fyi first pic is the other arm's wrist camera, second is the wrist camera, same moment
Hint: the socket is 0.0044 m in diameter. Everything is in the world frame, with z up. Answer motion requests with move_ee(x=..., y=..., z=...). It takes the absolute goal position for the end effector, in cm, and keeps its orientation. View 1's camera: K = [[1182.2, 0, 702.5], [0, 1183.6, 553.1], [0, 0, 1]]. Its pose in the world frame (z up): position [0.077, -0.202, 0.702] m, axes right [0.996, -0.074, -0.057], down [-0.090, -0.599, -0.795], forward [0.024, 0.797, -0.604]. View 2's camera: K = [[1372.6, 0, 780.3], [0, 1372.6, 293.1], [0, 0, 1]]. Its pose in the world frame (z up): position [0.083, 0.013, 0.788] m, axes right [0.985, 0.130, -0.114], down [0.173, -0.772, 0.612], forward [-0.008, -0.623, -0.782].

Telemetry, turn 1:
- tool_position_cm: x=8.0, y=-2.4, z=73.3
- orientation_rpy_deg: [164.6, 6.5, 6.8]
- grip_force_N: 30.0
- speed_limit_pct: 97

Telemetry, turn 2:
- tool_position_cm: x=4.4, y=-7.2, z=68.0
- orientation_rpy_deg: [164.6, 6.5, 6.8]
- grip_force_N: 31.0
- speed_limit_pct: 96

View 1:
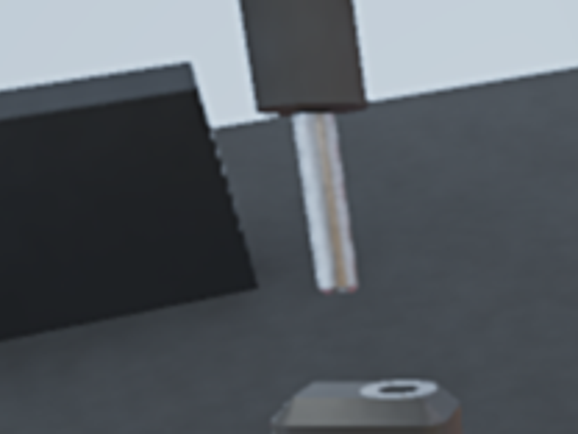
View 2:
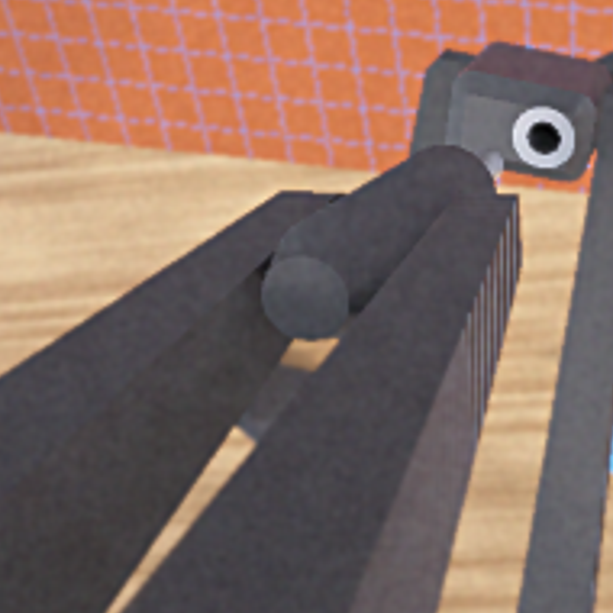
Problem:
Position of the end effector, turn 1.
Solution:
x=8.0, y=-2.4, z=73.3
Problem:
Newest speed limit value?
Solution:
96%
